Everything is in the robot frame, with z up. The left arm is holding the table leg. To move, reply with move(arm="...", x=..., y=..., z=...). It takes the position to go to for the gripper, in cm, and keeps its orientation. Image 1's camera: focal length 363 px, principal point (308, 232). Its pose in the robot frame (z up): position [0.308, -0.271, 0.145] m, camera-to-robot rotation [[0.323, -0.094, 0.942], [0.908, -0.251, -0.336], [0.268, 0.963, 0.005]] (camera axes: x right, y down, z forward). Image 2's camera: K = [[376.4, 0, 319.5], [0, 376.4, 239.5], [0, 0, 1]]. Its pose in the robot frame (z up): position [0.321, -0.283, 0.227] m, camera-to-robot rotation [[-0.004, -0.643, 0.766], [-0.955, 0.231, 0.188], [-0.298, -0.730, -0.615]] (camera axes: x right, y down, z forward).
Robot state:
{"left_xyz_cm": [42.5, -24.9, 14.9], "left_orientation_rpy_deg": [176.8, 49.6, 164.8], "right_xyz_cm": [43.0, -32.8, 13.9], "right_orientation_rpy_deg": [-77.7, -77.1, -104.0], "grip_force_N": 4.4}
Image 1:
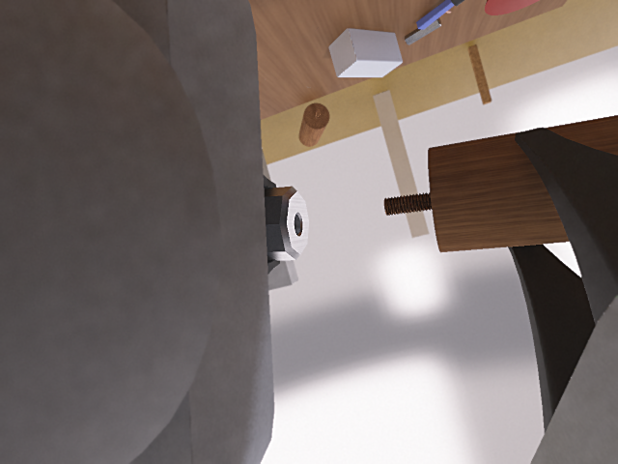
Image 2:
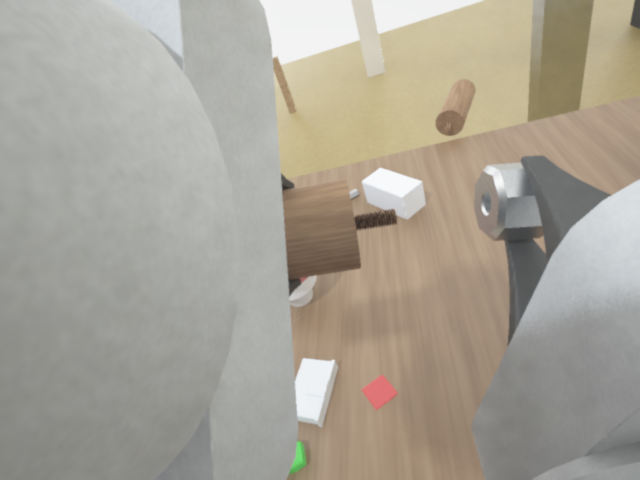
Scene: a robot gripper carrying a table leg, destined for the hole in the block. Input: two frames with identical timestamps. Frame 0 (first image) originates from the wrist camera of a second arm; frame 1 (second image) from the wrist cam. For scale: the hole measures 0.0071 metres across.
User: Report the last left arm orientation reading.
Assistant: [176.8, 49.6, 164.8]
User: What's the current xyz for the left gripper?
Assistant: [42.5, -24.9, 14.9]
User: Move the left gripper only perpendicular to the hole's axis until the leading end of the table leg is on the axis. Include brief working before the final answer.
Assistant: Now at [42.5, -24.9, 14.9]
Move by [-0.2, -0.1, 0.4]
x: 42.5 - 0.2 = 42.3
y: -24.9 - 0.1 = -25.0
z: 14.9 + 0.4 = 15.3
Answer: move(arm="left", x=42.3, y=-25.0, z=15.3)
